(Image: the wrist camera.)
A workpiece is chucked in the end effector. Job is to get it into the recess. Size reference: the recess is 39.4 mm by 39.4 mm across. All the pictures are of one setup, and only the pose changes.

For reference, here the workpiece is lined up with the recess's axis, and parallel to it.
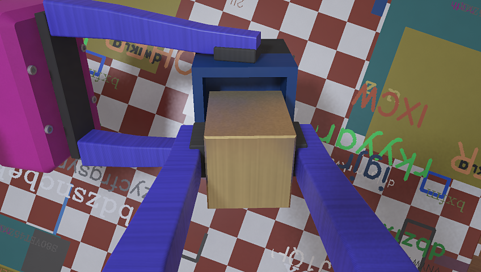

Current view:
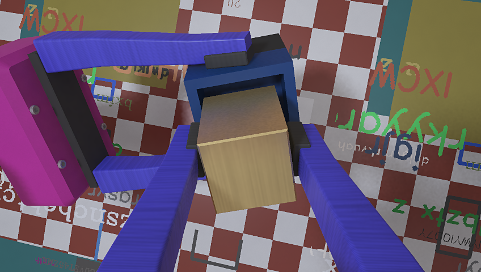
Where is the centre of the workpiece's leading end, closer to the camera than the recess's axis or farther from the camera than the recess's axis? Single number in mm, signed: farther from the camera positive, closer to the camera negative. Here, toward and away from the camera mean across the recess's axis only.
+1

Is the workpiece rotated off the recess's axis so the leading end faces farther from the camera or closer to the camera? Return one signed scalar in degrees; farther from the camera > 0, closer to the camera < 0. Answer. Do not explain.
0

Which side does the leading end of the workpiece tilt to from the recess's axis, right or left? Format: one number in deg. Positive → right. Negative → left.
0

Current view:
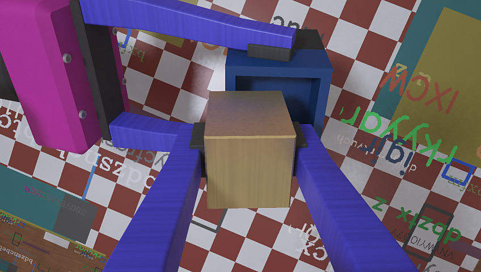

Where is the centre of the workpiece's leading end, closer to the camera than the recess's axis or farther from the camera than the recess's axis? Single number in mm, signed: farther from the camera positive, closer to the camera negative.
-1

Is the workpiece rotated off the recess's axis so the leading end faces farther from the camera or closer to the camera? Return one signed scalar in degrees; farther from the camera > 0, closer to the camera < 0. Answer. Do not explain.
+6

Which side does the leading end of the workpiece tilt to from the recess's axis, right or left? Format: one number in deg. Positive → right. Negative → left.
-4

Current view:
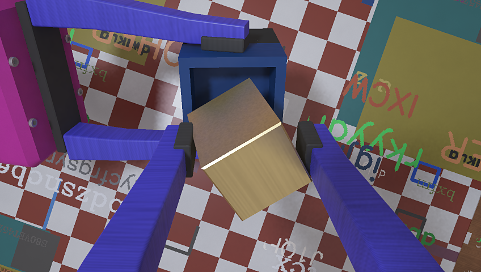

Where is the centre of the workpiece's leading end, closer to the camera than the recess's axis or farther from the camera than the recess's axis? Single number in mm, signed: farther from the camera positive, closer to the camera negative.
+4

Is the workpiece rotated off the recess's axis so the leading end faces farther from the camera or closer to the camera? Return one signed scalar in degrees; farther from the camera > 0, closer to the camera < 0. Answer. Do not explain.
-1

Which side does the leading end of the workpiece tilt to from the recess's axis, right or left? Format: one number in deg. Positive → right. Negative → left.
-11

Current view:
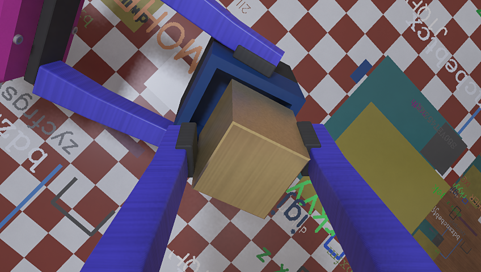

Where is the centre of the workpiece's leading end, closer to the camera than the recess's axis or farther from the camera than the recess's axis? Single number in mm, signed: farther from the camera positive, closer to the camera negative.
-1

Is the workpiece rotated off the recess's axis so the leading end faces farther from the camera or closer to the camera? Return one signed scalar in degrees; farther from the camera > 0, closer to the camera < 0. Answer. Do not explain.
0

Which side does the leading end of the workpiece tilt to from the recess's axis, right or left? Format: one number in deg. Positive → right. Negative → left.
0

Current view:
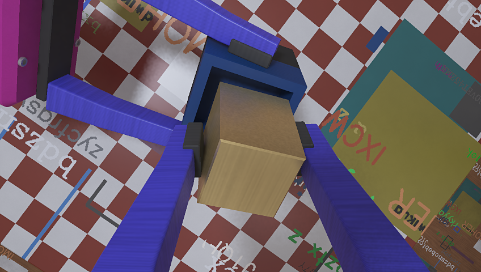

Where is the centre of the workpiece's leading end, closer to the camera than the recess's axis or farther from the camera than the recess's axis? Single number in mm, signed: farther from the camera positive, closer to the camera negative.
0

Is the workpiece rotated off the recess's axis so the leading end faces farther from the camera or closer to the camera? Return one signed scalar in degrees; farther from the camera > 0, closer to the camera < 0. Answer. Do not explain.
-4

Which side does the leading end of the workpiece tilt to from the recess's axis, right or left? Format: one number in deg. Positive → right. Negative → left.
-2
